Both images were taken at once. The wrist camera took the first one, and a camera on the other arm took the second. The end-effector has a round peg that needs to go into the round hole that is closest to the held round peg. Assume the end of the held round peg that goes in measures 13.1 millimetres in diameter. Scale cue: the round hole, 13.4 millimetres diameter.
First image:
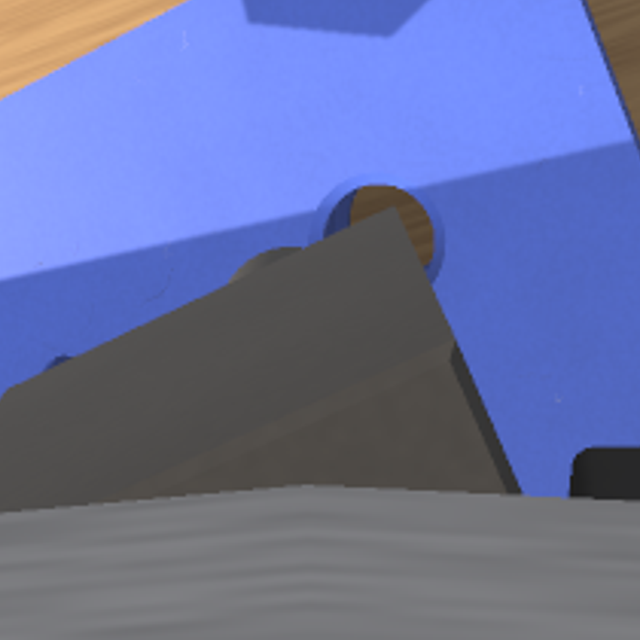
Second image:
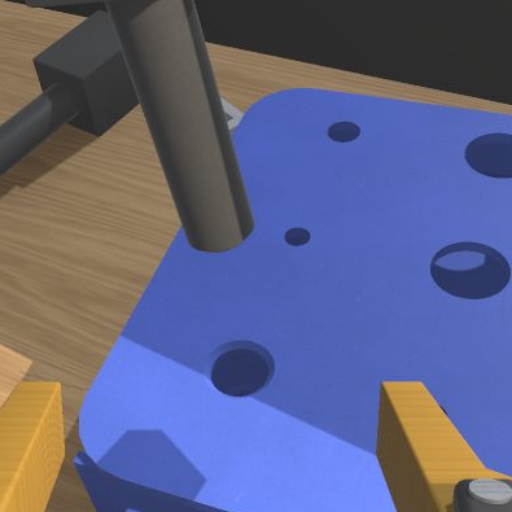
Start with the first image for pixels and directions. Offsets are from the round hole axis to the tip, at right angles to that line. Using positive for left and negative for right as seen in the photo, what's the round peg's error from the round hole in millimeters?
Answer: +1.2 mm
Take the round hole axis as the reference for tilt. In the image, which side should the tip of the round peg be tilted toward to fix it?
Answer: Right
